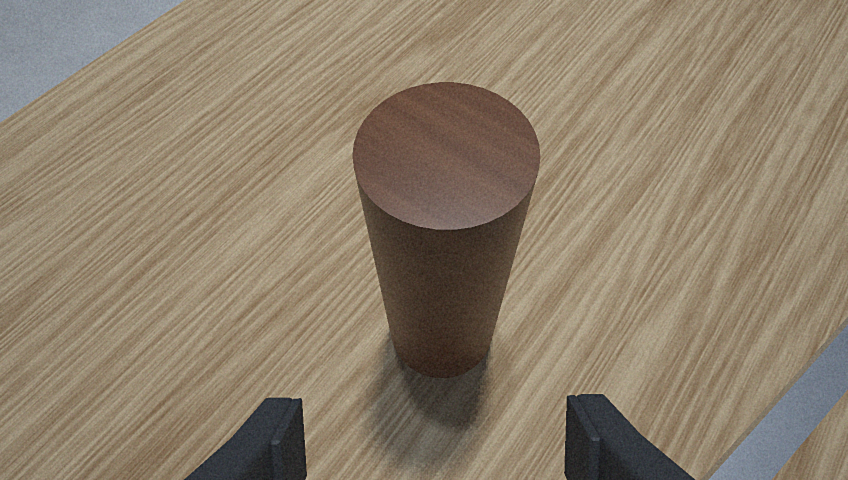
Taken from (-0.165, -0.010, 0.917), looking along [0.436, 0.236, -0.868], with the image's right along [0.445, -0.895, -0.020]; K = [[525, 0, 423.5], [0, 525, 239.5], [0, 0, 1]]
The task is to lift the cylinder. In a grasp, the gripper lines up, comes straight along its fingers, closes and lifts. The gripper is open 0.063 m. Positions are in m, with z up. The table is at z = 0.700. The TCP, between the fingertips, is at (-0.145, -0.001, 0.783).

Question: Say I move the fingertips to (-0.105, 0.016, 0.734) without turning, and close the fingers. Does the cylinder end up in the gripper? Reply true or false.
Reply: true

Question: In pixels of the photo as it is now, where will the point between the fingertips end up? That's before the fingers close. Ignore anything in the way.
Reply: (441, 333)

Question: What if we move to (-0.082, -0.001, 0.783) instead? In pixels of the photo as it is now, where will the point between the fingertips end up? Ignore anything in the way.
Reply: (527, 233)

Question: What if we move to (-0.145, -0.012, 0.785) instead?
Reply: (478, 456)

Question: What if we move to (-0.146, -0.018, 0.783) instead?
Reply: (501, 473)

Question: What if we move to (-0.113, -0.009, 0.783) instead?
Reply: (514, 335)

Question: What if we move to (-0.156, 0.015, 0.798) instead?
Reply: (345, 439)

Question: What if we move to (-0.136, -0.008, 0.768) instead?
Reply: (475, 425)

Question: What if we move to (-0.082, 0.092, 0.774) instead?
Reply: (273, 147)
